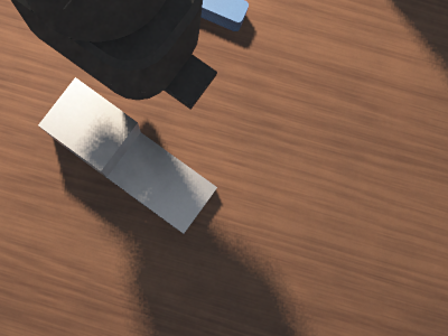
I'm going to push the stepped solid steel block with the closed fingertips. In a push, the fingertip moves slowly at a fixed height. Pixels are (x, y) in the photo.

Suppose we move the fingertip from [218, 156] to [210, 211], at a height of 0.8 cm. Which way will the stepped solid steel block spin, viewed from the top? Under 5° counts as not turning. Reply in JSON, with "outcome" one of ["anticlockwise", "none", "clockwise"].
{"outcome": "clockwise"}

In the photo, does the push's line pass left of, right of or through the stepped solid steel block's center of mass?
Right of it

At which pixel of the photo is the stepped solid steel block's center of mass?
[111, 145]

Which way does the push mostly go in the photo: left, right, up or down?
down
